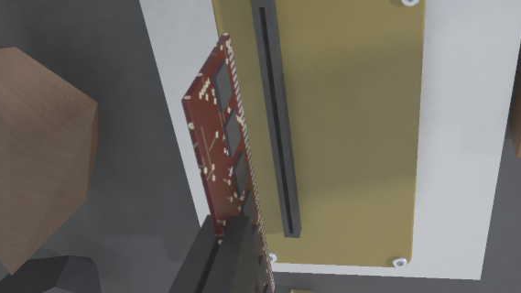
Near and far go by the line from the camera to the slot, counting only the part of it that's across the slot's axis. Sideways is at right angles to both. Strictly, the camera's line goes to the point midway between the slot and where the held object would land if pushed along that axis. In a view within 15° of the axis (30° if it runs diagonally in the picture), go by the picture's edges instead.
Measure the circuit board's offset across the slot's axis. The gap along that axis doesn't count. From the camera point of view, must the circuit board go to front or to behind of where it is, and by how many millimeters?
To behind, 8.3 mm
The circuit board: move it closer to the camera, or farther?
Farther
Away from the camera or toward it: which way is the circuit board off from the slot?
toward
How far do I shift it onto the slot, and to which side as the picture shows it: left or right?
3.0 mm to the right
